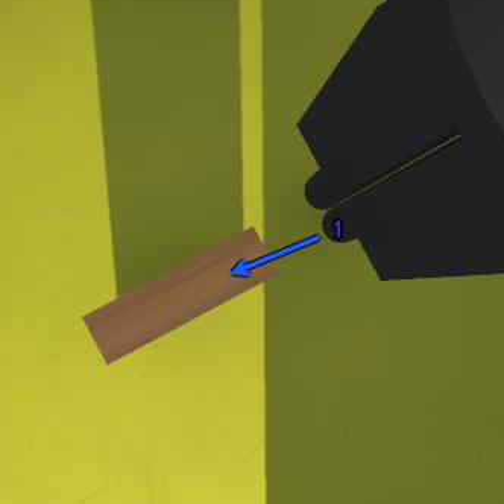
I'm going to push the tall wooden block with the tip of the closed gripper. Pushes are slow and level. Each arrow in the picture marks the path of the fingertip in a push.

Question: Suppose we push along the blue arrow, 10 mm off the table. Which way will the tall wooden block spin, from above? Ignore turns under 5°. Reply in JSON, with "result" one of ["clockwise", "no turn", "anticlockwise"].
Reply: {"result": "no turn"}
